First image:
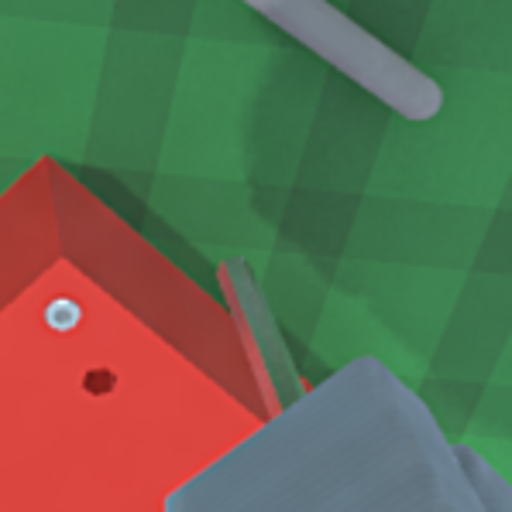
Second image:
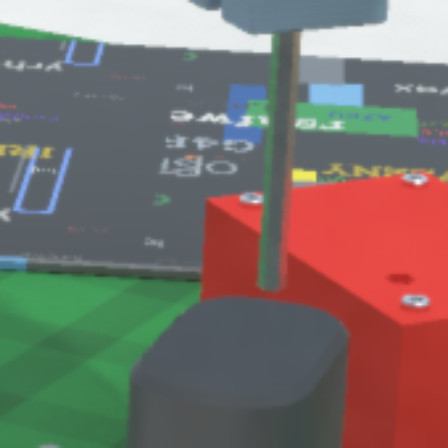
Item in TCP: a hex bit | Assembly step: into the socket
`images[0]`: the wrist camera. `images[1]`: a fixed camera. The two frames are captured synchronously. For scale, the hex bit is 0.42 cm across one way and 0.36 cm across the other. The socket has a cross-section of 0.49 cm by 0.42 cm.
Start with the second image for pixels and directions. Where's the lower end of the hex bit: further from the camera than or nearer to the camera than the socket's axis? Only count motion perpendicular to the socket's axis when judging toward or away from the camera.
Nearer
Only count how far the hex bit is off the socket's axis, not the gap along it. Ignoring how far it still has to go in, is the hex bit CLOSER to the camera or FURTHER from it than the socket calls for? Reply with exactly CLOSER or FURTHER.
CLOSER
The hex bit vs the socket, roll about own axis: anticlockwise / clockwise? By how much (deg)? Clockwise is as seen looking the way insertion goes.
Unclear from this view: probably between 22.0 degrees clockwise and 10.0 degrees anticlockwise. A closer look or another angle would help.
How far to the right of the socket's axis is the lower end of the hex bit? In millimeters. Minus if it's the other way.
-19.1
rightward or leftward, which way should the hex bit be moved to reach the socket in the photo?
rightward
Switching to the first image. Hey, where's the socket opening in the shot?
(99, 381)
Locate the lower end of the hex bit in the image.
(233, 268)
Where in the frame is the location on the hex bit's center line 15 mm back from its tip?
(261, 337)
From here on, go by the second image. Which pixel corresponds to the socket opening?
(400, 278)
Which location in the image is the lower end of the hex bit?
(271, 287)
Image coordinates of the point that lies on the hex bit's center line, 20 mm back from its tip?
(279, 157)
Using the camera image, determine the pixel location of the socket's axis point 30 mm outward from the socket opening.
(414, 89)
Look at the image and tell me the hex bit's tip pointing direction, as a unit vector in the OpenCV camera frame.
[-0.07, 0.97, 0.25]
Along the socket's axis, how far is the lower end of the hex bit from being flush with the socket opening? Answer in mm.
2.2 mm
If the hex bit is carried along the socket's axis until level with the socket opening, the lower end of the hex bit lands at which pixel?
(270, 302)
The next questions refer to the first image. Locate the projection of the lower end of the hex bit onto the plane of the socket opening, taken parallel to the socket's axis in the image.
(229, 259)
